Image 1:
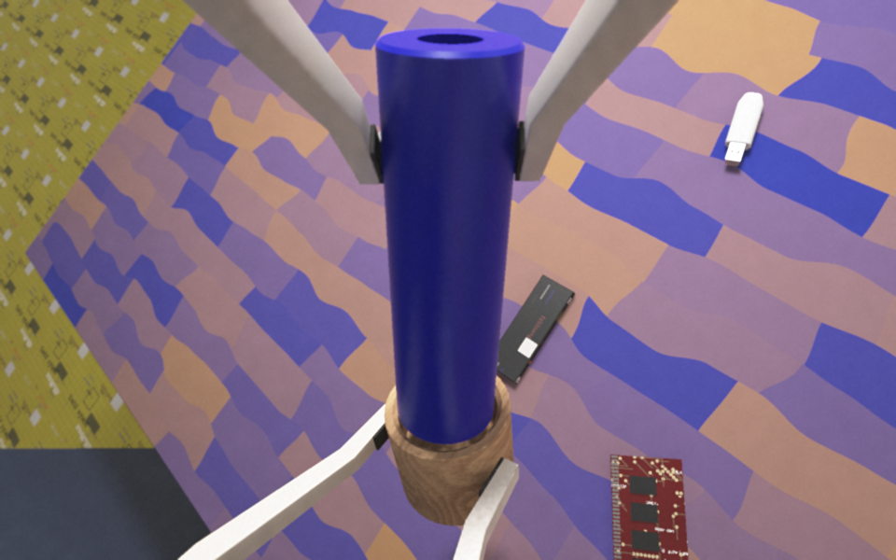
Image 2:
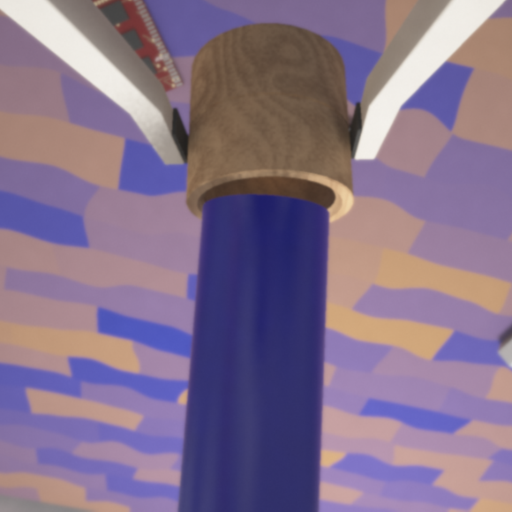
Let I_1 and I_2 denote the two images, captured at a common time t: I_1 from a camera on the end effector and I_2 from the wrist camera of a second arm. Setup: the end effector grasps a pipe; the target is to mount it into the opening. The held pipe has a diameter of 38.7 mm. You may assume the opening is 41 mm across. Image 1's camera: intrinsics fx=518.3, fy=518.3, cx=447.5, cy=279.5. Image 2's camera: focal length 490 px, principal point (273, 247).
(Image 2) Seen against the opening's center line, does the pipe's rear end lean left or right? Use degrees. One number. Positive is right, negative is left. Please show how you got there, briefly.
Tip at (266, 212)
50 mm back along its center line: (256, 381)
If it were straight, that would be at (268, 382)
The difference has a component of 12.1 px left
At about 3.54 px/mm, that's 12.1 / 3.54 = 3.4 mm
Its rear end leans asin(3.4 / 50) = 4° that way, so its tip points right
Answer: -4
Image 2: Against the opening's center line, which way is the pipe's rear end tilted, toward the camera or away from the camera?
Away
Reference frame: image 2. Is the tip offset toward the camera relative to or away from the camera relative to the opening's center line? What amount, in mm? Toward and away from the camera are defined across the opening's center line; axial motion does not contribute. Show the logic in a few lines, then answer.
Image 2: tip at (266, 212), opening at (270, 207)
Image 1: tip at (445, 405), opening at (446, 404)
Let g be the gap along the axis, d the offset away from image 2's camera, and s the offset to the right in image 2
s ≈ -1.2 mm
In image 2 it looks 1.7 mm out along the axis: 0.93 g + 0.37 d = 1.7
In image 1 it looks -0.5 mm across the axis (right is positive): 0.68 d - 0.73 s = -0.5
Solving: g = 2.6 mm, d = -2.0 mm
Answer: Toward, 2.0 mm
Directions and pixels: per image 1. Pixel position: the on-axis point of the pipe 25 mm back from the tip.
(446, 358)
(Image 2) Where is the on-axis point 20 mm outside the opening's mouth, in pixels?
(270, 269)
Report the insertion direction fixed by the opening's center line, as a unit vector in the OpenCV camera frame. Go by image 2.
[-0.01, -0.96, 0.29]
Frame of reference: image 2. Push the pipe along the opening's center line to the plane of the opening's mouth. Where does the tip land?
(266, 204)
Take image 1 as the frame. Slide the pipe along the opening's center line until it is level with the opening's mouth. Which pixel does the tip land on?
(446, 409)
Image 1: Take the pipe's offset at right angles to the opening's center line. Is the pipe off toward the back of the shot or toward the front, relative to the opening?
Toward the front
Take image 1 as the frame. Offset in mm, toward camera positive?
2.3 mm
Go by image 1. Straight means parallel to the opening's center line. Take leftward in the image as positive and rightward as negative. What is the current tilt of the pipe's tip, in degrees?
7°
